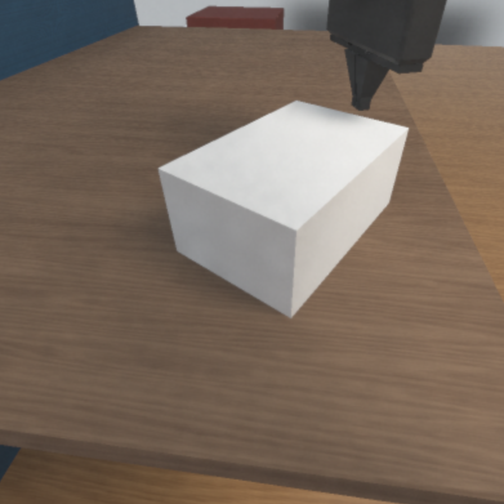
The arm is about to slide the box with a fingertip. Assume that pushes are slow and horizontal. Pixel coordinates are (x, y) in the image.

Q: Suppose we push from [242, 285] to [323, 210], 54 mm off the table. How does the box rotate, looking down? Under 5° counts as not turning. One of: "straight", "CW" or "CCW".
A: CCW
